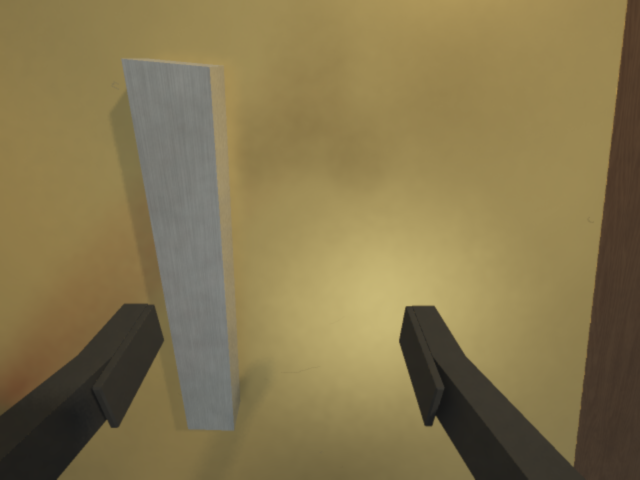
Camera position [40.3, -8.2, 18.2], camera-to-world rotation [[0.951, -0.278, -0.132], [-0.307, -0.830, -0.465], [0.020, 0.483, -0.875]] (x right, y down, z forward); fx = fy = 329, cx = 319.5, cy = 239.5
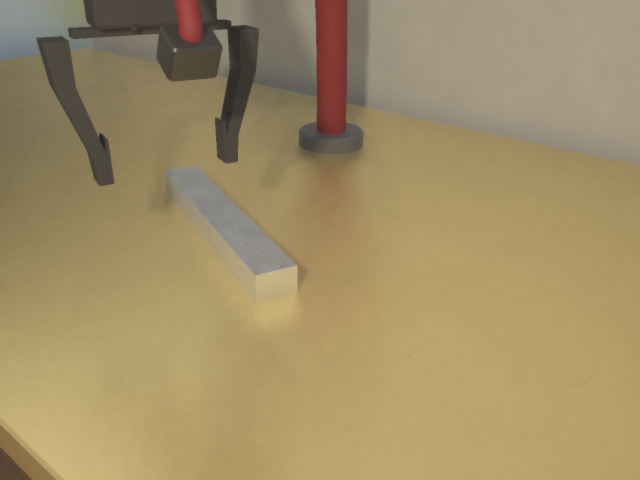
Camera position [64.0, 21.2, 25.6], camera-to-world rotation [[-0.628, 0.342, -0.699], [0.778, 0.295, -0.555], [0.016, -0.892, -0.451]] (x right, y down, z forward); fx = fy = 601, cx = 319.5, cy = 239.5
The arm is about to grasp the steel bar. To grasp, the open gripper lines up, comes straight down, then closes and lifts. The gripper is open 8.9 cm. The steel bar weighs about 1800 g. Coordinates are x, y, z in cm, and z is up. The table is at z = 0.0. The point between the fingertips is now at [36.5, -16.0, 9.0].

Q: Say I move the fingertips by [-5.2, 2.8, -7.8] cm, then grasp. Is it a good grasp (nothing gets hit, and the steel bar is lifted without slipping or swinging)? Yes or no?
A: No

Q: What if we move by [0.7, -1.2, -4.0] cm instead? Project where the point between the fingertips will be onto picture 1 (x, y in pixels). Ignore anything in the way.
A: [312, 279]

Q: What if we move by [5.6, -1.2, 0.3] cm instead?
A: [441, 313]
